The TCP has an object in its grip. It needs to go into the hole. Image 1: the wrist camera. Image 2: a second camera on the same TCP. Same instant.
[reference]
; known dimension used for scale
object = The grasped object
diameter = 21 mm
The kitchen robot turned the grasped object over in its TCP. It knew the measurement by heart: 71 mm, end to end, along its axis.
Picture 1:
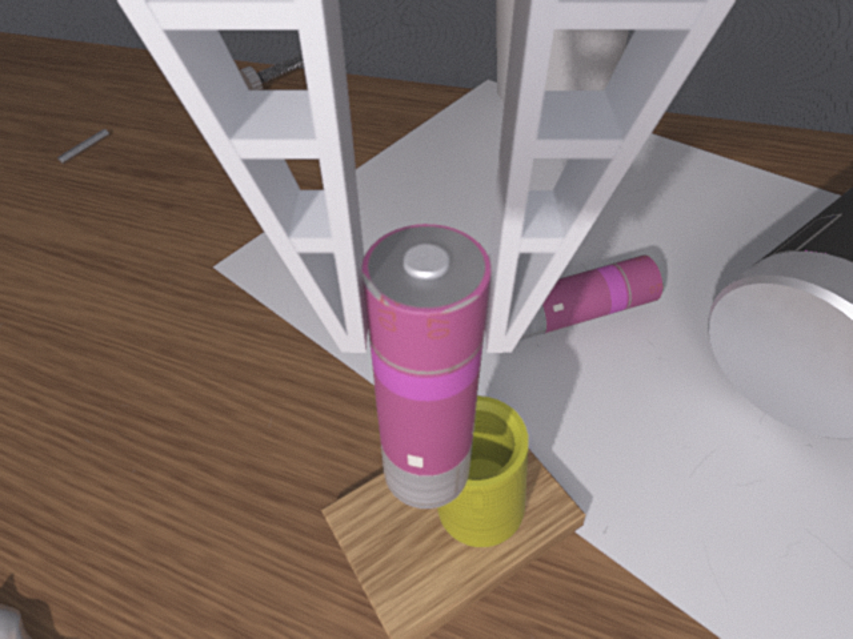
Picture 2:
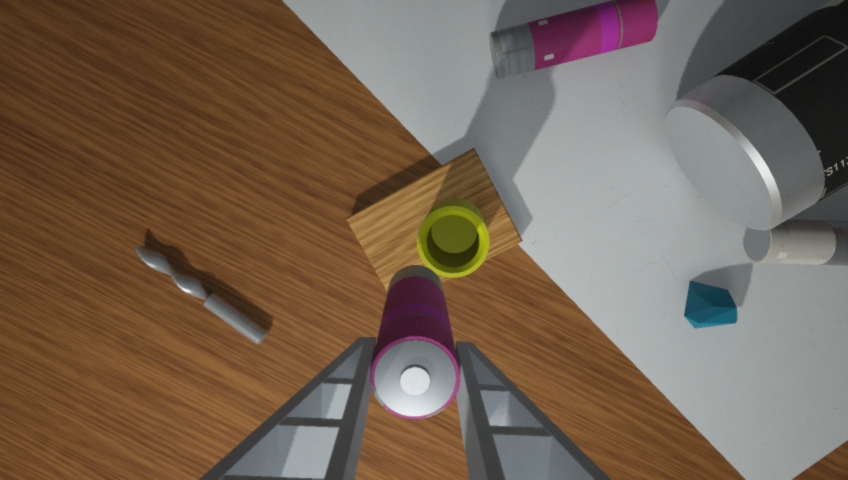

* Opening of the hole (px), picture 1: [476, 438]
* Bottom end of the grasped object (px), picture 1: [426, 468]
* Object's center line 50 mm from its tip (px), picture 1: [426, 342]
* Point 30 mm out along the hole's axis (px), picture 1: [471, 376]
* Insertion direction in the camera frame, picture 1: [0.10, 0.66, 0.75]
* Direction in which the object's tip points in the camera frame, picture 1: [0.00, 0.66, 0.75]
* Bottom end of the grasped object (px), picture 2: [415, 291]
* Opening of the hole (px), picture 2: [452, 242]
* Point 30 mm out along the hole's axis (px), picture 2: [451, 257]
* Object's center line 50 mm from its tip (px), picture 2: [415, 344]
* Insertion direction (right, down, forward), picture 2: [0.08, -0.17, 0.98]
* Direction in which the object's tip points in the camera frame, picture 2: [-0.02, -0.18, 0.98]
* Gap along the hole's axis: 16 mm
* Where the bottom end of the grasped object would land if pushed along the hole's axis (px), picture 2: [419, 280]
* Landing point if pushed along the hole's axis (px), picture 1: [432, 497]
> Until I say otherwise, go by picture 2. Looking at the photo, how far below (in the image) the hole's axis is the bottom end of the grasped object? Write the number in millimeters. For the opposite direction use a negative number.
16
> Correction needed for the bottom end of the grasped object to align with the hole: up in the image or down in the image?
Up
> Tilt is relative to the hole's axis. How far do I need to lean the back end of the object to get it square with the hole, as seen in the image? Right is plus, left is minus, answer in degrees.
-5.6°
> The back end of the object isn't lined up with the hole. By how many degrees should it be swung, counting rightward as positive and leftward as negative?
-5.6°
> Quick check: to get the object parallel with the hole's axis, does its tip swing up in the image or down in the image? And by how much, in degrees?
Down, 0.6°
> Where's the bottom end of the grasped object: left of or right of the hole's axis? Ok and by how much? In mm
Left, 14 mm
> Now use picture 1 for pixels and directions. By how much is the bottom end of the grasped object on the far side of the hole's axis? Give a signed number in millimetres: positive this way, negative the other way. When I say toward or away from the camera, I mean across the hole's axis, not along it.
-16
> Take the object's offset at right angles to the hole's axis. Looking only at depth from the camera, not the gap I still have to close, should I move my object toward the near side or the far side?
Toward the far side.
